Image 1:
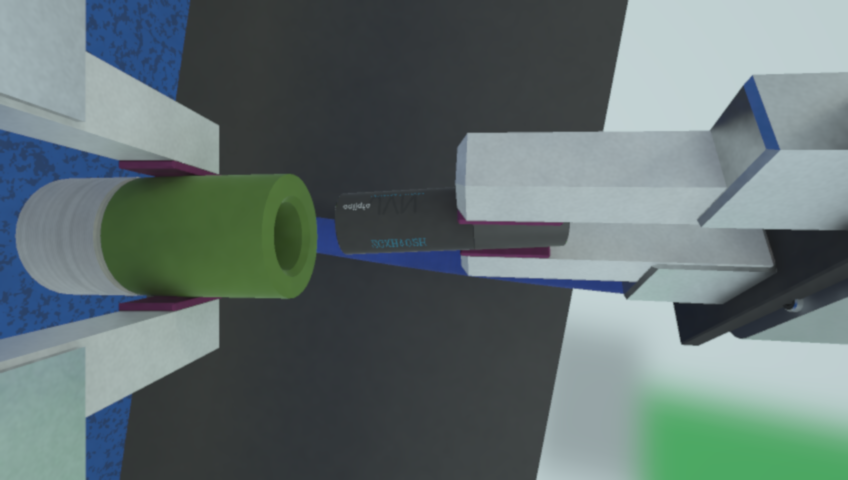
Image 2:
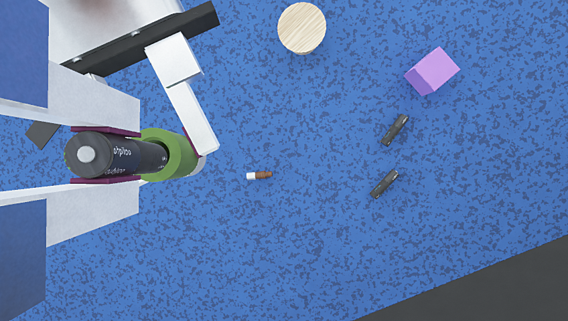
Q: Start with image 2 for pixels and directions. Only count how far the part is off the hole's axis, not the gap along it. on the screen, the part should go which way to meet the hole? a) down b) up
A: b
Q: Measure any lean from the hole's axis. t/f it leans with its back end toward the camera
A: true
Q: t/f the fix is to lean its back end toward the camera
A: false
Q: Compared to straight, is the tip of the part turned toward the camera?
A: No
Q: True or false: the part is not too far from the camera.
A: True
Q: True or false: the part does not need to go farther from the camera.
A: False
